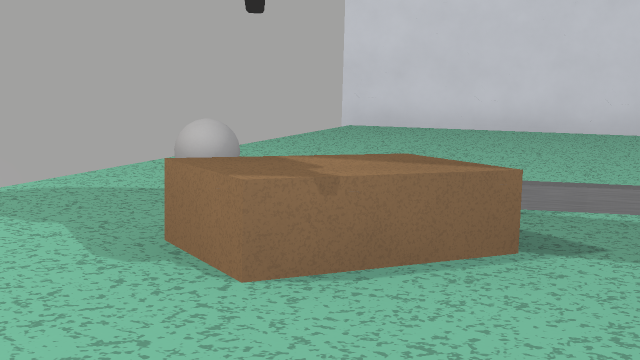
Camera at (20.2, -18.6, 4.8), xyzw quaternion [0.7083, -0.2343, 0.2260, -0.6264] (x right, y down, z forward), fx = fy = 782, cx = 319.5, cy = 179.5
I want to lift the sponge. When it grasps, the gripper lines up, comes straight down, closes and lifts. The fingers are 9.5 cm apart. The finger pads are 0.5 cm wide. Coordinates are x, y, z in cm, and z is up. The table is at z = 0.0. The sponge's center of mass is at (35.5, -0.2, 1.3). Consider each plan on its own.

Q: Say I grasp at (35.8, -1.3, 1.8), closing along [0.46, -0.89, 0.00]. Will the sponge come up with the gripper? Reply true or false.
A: false

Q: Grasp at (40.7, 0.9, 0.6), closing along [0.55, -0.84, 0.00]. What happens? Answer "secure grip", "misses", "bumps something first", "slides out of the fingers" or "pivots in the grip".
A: slides out of the fingers

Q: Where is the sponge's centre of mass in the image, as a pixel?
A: (340, 205)
